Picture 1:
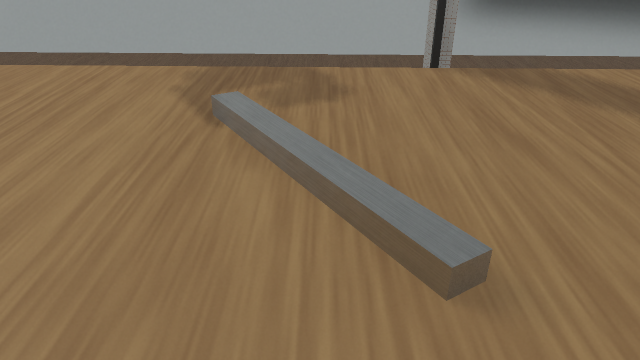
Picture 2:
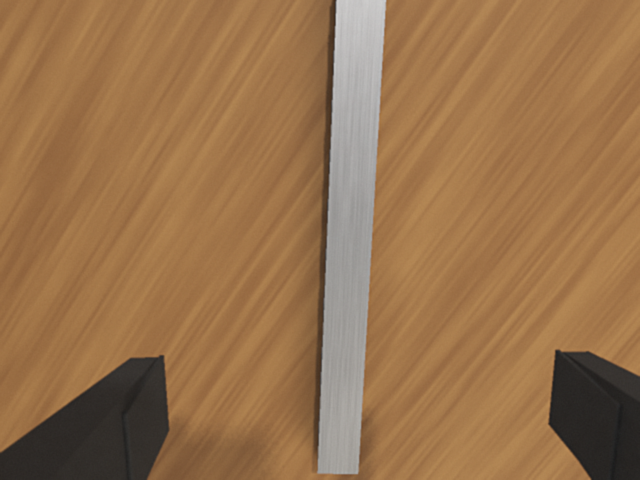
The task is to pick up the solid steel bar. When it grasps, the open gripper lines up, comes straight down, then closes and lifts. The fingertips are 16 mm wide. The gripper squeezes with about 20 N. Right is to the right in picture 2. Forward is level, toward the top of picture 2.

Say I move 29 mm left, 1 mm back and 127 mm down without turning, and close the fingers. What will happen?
A finger hits the solid steel bar on the way in.
